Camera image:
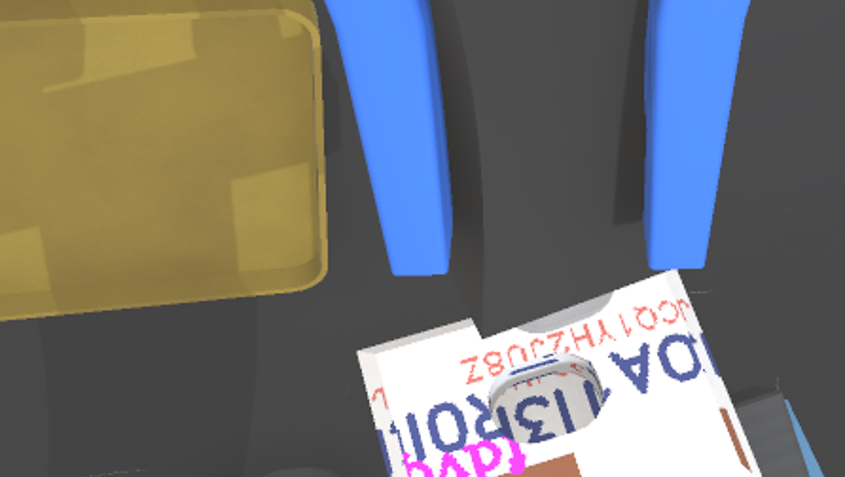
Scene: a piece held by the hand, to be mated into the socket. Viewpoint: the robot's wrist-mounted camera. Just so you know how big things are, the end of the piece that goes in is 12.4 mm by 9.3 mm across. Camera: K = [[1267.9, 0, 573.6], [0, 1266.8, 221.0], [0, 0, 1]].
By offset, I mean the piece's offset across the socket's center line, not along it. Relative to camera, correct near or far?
Near
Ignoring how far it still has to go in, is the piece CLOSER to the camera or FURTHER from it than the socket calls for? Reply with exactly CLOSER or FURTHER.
FURTHER
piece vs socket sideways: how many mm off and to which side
1.8 mm, right
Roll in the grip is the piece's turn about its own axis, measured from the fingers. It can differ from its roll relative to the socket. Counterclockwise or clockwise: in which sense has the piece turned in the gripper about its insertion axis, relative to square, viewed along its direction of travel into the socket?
Counterclockwise
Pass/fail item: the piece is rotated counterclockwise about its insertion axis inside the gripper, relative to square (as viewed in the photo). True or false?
True
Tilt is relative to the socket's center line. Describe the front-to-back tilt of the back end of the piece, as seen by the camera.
Leaning away from the camera
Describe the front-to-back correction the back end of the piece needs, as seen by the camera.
Leaning toward the camera
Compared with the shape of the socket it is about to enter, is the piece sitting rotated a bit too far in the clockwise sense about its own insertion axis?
No
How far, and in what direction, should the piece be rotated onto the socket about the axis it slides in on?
7 degrees clockwise
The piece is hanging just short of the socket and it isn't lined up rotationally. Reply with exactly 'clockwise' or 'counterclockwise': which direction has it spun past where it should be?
counterclockwise
